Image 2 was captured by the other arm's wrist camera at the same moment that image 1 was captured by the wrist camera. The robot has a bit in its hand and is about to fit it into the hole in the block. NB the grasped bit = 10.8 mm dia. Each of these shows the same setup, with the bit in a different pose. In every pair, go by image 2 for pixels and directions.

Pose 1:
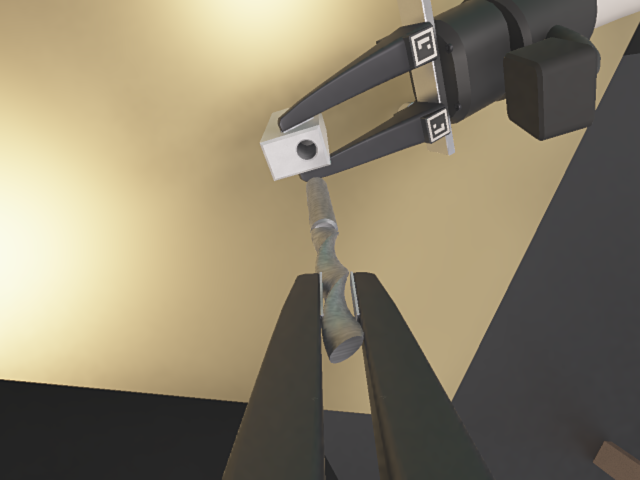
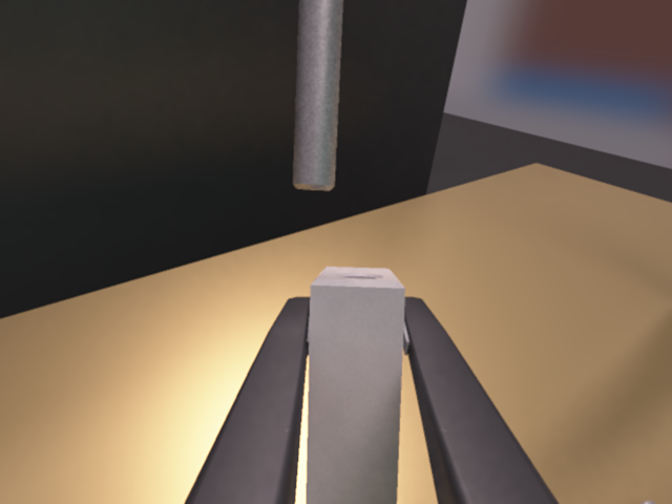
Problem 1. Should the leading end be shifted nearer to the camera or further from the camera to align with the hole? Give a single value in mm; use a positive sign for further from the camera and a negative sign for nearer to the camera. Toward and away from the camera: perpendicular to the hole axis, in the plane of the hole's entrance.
+0.8
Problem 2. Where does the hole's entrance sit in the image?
[359, 275]

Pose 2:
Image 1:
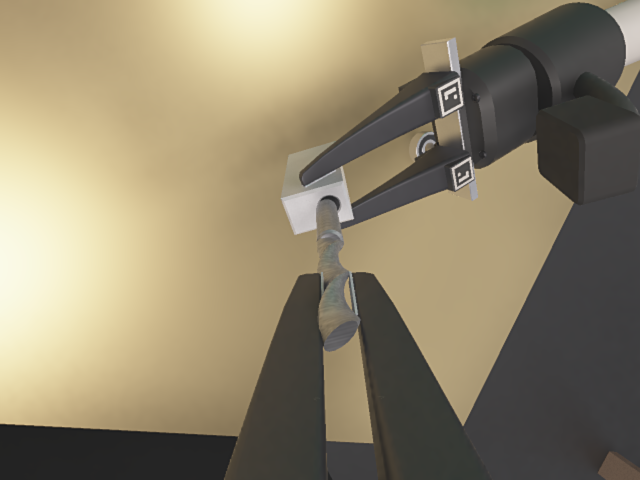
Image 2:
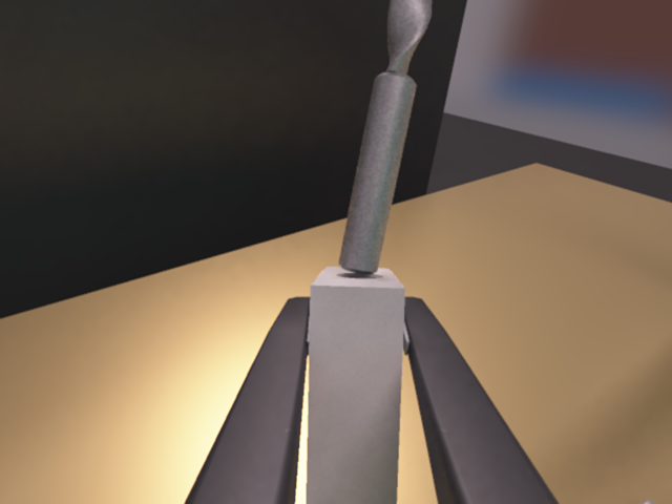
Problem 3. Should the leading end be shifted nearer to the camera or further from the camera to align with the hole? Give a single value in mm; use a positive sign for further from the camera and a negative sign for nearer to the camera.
-1.9
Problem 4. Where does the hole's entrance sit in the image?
[359, 275]

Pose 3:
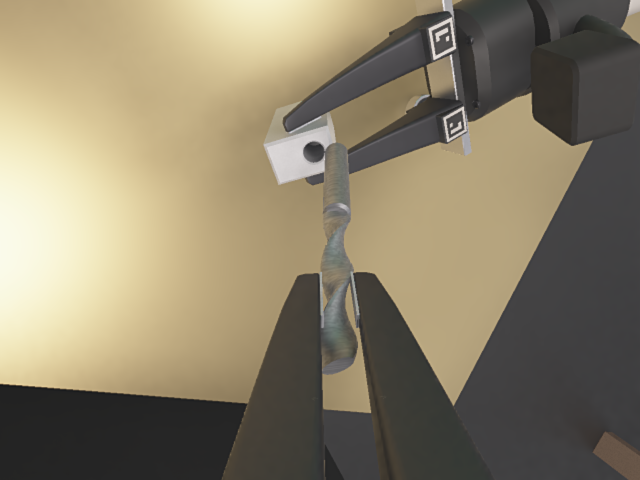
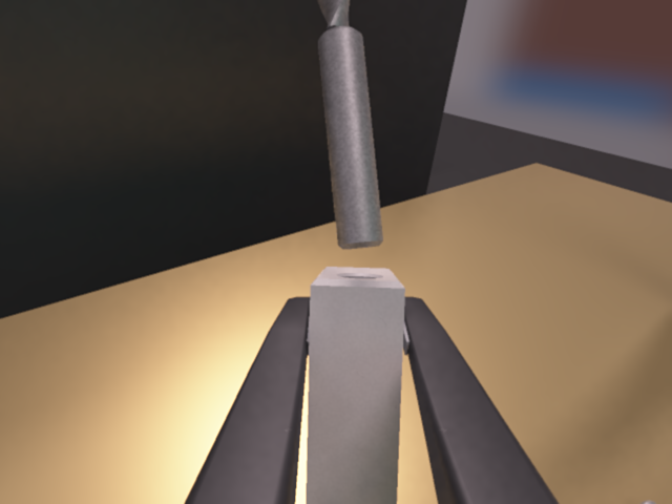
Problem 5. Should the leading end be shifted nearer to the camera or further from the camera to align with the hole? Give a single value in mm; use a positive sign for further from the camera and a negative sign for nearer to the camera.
+11.3
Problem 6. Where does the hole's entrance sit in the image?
[359, 275]

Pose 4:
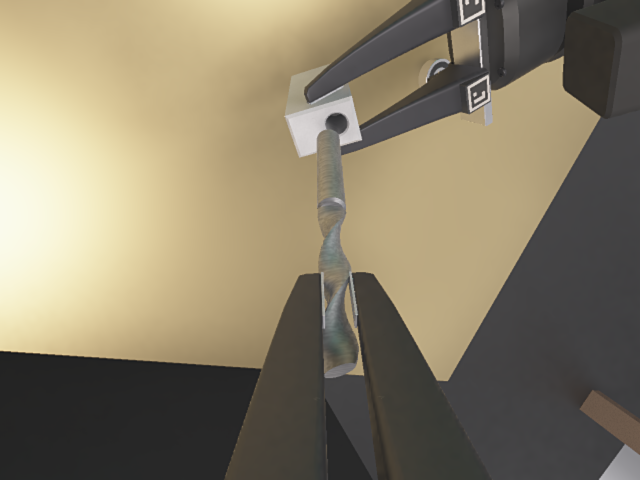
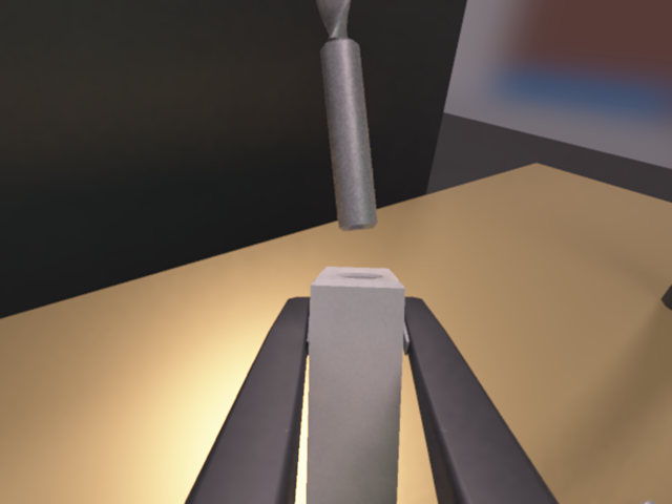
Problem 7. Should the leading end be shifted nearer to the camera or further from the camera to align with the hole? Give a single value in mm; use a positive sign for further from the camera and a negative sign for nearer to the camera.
-4.9
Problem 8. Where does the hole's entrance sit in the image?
[359, 275]

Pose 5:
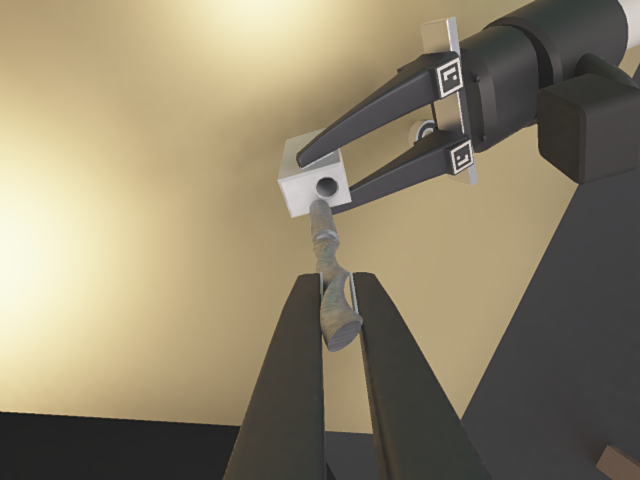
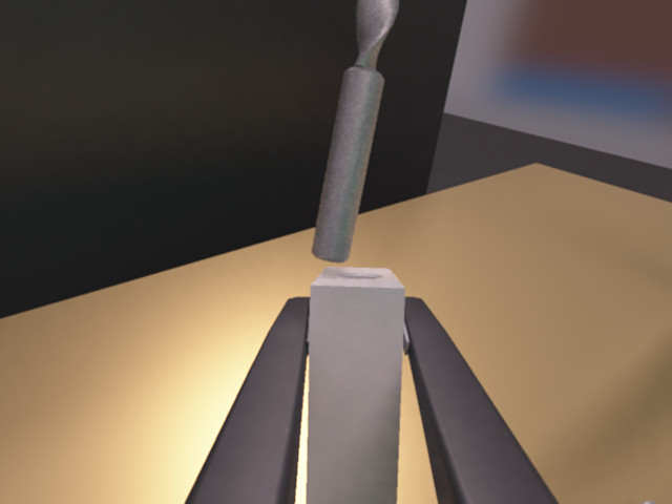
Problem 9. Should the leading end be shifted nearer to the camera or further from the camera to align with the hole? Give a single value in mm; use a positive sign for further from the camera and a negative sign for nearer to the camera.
-6.7
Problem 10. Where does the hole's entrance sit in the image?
[359, 275]

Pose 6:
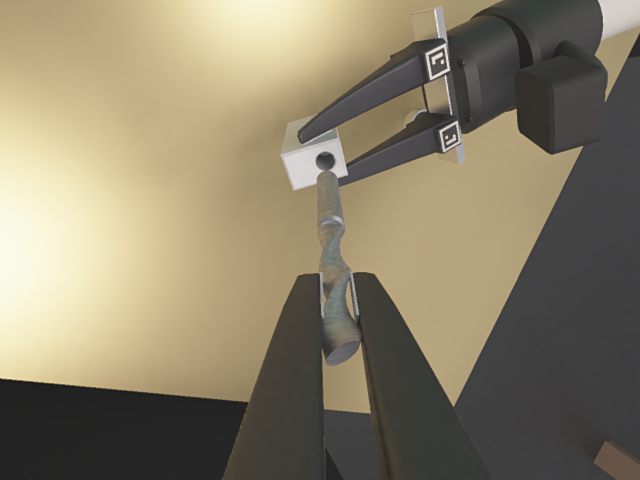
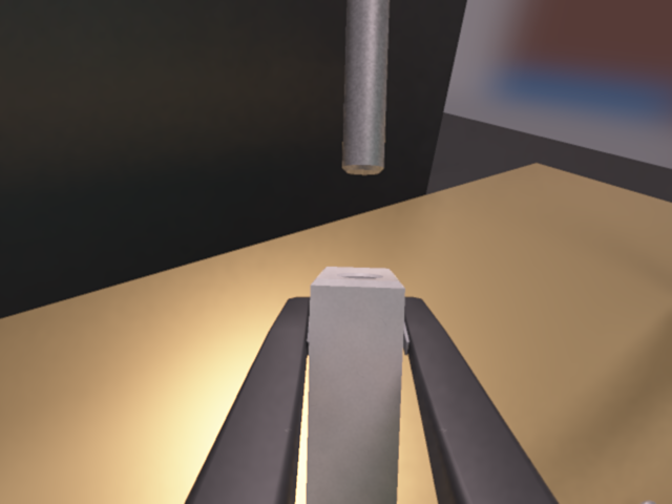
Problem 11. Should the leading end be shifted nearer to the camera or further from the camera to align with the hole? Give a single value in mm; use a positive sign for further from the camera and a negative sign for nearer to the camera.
0.0
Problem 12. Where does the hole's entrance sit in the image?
[359, 275]
